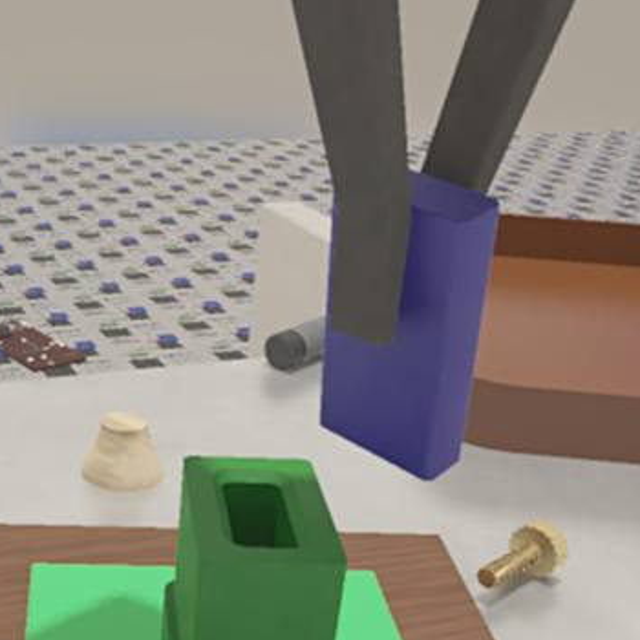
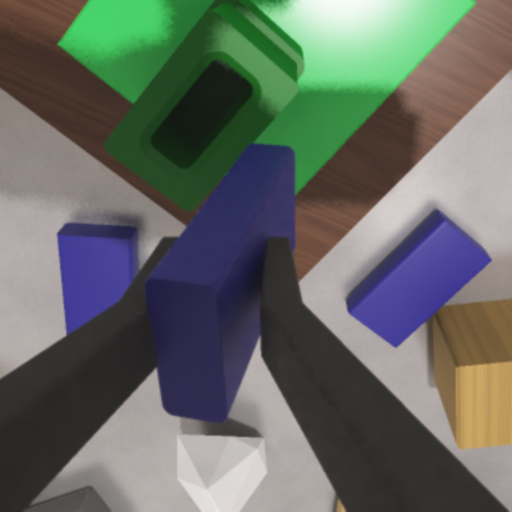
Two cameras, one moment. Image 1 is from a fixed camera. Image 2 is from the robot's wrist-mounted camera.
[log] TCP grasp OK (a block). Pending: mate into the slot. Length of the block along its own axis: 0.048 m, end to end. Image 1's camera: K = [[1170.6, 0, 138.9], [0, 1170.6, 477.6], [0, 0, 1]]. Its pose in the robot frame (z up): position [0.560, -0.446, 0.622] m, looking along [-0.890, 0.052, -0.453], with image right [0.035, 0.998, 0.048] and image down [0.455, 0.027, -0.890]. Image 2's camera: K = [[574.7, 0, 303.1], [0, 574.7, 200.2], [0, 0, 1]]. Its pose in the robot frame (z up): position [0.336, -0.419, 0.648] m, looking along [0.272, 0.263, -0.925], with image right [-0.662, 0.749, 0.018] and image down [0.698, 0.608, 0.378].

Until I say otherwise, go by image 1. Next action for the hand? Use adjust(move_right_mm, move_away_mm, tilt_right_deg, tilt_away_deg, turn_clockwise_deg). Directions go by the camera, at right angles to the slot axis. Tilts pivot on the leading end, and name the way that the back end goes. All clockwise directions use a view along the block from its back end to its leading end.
adjust(-21.0, -5.1, 3, 13, 41)
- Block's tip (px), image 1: (387, 440)
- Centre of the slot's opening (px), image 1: (259, 505)
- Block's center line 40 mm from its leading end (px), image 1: (409, 236)
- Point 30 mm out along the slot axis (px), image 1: (276, 350)
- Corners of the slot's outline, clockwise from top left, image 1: (221, 472), (280, 473), (302, 543), (236, 541)
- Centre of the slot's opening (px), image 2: (199, 118)
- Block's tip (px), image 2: (271, 199)
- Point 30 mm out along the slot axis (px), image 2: (173, 160)
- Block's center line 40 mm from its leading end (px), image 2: (207, 318)
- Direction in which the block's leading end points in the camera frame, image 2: [0.19, -0.45, 0.87]
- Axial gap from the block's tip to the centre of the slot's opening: 13.6 mm
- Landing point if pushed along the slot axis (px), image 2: (273, 177)
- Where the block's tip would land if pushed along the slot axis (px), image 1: (376, 508)

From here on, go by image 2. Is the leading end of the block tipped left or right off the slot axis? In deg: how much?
Right, 10°

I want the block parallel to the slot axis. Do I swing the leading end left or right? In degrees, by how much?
Left, 10°
